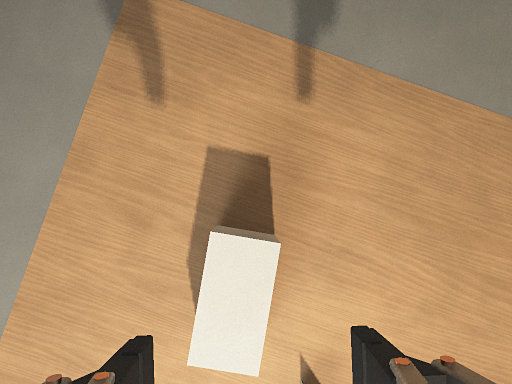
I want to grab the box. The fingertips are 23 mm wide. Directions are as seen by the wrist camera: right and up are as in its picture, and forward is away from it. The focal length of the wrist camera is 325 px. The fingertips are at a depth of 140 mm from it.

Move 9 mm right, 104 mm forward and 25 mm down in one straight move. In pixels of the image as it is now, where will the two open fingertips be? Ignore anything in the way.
(209, 324) and (322, 319)

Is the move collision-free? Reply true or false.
false

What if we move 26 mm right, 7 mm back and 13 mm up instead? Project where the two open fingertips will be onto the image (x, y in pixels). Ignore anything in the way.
(213, 343) and (419, 334)
